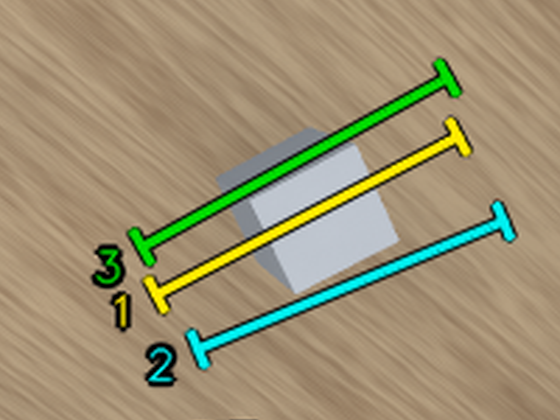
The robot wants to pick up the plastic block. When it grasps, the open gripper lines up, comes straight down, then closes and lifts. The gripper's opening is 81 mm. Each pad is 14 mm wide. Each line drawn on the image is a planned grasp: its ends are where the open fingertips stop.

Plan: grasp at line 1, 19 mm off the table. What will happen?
It's held firmly, and lifts cleanly.
